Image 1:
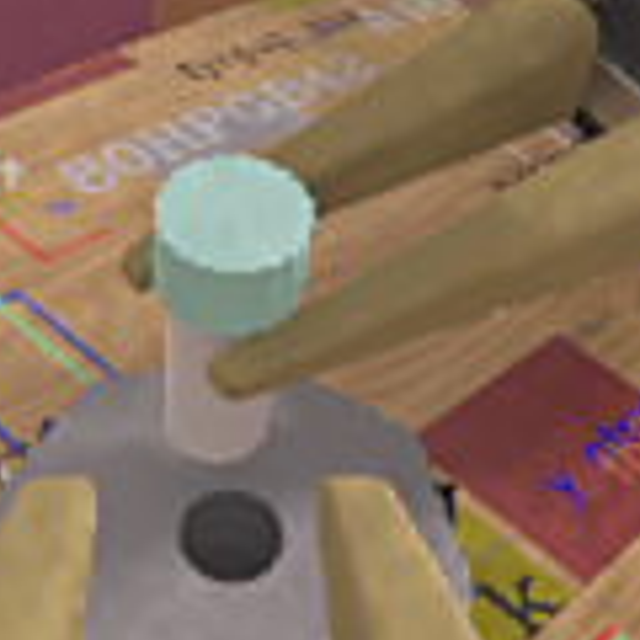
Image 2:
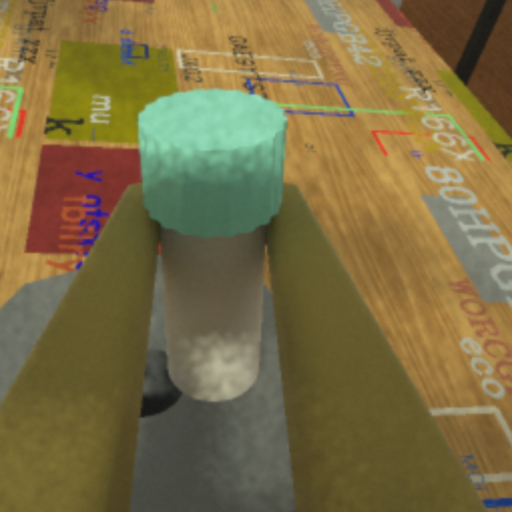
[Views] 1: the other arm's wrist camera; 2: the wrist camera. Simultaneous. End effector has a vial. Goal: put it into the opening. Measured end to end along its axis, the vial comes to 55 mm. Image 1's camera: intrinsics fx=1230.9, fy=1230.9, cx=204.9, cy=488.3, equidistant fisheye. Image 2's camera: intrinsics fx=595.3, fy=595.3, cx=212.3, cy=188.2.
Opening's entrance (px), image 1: (231, 535)
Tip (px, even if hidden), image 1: (215, 421)
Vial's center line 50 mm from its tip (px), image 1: (232, 235)
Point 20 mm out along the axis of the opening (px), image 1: (237, 479)
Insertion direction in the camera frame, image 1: [-0.04, 0.50, 0.87]
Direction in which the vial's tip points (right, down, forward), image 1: [-0.04, 0.49, 0.87]
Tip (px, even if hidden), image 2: (213, 367)
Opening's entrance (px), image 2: (142, 380)
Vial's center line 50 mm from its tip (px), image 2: (212, 145)
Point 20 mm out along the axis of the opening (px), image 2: (136, 313)
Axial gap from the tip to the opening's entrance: 11.6 mm
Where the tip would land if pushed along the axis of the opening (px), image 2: (213, 406)
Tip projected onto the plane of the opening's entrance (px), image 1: (213, 455)
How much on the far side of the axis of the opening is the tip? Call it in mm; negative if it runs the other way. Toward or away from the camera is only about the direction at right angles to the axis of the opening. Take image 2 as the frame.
-8.1
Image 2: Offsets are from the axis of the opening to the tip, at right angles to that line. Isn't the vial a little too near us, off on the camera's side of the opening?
Yes
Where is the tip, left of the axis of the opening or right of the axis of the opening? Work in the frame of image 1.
Left
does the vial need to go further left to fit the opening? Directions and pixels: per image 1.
no
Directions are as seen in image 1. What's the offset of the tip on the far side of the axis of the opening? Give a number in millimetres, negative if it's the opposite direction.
+16.4
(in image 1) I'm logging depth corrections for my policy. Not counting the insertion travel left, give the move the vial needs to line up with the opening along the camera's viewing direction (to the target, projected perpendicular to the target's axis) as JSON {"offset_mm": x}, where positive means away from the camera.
{"offset_mm": -16.4}
